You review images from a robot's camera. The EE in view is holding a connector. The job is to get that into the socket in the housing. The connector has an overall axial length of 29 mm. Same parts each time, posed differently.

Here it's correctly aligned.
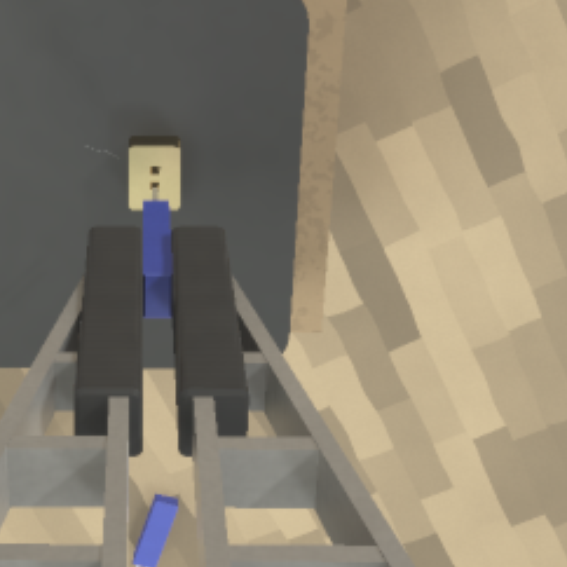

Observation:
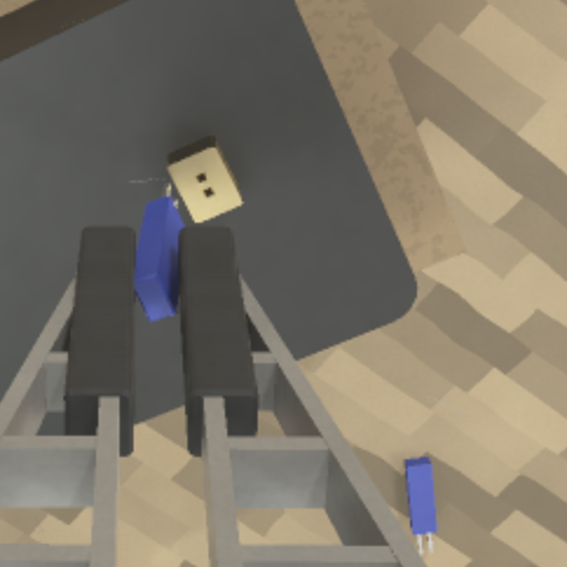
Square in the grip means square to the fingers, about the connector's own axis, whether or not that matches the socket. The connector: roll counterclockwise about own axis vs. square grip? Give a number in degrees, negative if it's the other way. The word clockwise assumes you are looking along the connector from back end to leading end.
23
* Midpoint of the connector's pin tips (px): [170, 193]
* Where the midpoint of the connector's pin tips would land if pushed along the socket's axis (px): [170, 187]

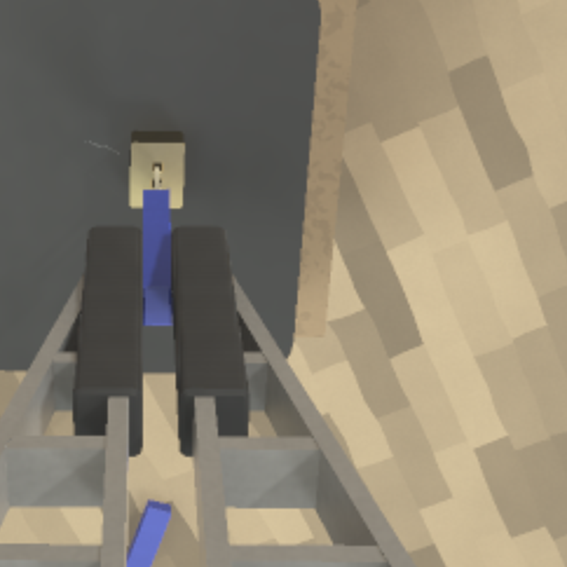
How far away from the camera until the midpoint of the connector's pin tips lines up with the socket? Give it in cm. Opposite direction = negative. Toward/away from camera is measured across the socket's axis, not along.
-0.01
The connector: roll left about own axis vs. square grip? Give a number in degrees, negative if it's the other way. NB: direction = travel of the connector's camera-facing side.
2
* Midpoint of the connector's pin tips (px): [157, 177]
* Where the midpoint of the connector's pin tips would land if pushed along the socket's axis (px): [157, 176]

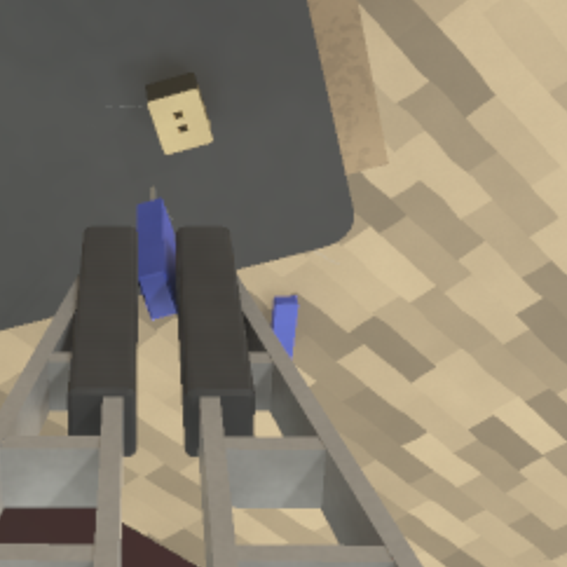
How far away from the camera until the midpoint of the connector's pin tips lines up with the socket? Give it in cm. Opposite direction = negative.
-0.44
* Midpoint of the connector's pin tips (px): [155, 197]
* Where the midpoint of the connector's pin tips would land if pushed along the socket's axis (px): [149, 151]
